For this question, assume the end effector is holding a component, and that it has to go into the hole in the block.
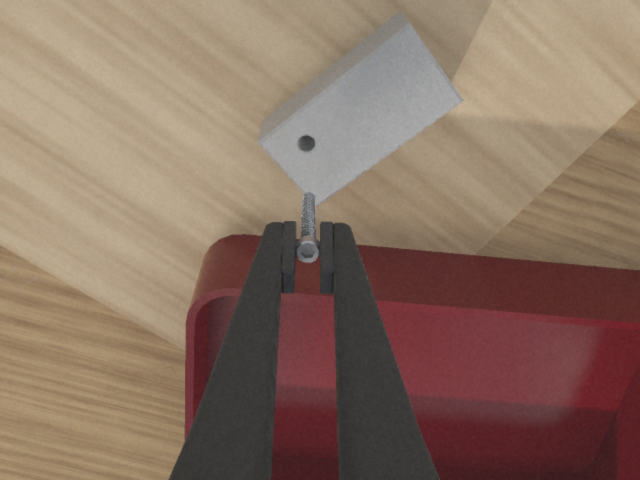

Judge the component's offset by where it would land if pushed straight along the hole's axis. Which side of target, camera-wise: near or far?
Far.

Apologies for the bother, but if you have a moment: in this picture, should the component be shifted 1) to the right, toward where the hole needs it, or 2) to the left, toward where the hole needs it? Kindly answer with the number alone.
2

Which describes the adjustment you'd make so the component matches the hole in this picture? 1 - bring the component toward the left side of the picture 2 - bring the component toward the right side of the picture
1
